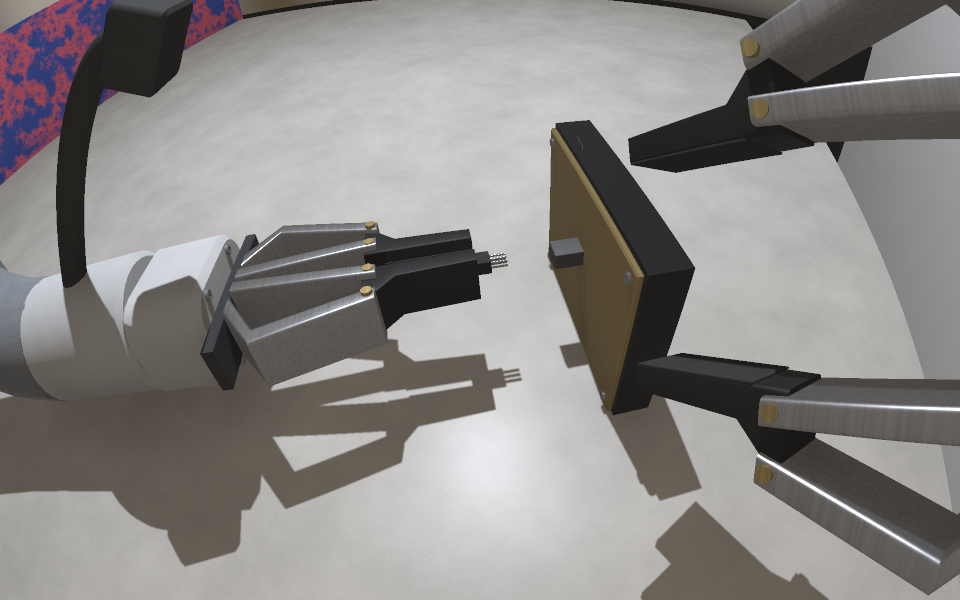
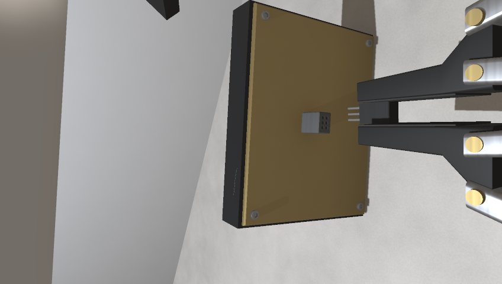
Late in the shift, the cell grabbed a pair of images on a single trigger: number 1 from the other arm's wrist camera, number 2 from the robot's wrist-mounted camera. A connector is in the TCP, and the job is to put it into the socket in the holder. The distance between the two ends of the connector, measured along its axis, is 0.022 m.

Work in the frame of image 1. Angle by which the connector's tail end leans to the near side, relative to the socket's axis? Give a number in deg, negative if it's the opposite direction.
0
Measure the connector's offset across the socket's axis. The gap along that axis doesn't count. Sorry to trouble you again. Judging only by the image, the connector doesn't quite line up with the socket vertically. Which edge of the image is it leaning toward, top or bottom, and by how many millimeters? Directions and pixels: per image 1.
Top, 1.3 mm
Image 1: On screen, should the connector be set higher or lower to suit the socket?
lower
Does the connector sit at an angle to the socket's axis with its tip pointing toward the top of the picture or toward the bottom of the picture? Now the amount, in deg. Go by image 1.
0°
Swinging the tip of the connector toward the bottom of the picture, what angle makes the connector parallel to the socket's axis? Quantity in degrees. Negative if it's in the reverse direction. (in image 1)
0
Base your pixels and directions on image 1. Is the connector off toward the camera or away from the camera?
toward the camera
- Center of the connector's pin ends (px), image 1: (506, 259)
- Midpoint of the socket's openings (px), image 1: (552, 255)
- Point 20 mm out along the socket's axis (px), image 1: (509, 262)
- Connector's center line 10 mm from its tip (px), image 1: (484, 262)
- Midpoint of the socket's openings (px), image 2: (324, 122)
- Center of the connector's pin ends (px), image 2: (350, 114)
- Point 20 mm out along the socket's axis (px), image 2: (355, 122)
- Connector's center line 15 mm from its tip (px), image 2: (378, 113)
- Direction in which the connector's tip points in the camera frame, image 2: [-0.50, -0.03, 0.87]
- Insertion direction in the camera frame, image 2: [-0.50, -0.03, 0.87]
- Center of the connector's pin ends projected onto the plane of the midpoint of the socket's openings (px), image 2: (317, 115)
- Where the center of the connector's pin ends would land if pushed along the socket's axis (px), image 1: (554, 252)
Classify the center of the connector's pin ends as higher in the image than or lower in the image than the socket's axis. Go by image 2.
Higher
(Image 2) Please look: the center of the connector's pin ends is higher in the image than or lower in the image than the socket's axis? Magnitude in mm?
3.8 mm higher
